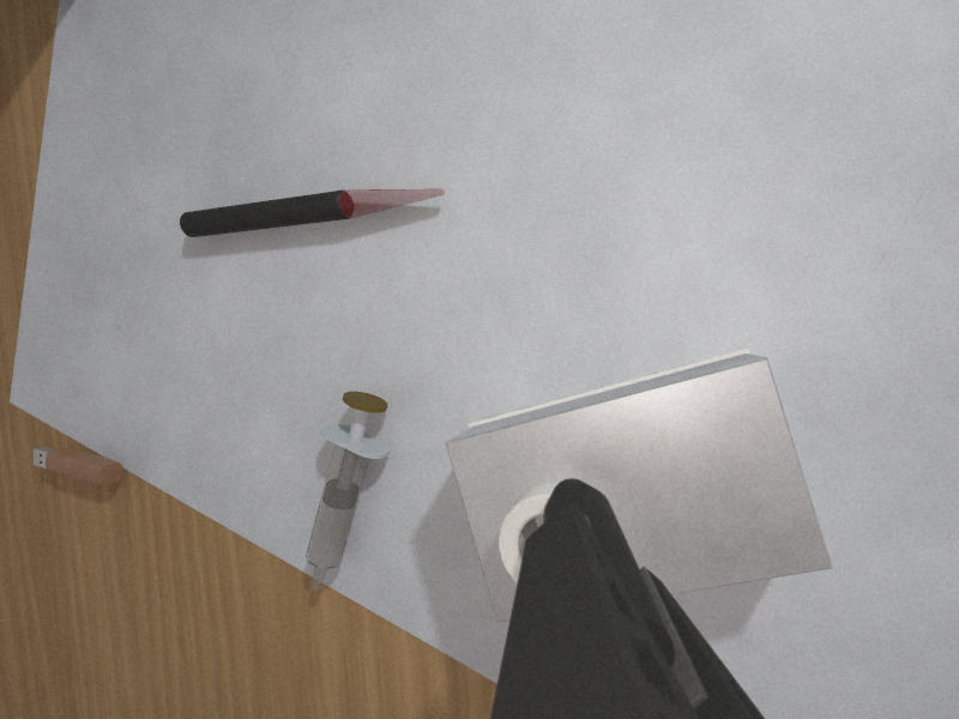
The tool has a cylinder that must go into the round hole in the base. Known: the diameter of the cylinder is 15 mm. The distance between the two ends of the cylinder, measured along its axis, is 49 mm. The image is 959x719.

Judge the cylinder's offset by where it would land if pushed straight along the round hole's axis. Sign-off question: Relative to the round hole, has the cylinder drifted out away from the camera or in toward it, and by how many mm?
In toward the camera, 14.6 mm
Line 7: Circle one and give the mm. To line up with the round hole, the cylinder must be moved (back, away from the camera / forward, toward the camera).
Back, away from the camera, 14.6 mm
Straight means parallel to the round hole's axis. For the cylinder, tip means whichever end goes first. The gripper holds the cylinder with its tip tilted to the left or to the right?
The tip is tilted to the left.
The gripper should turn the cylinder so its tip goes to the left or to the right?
So the tip goes to the right.
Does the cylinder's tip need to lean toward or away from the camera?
It needs to lean away from the camera.
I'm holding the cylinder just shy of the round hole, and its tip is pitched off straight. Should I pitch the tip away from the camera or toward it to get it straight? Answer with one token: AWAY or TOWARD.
AWAY
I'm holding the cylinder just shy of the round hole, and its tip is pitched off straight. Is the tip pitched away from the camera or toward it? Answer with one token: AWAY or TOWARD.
TOWARD
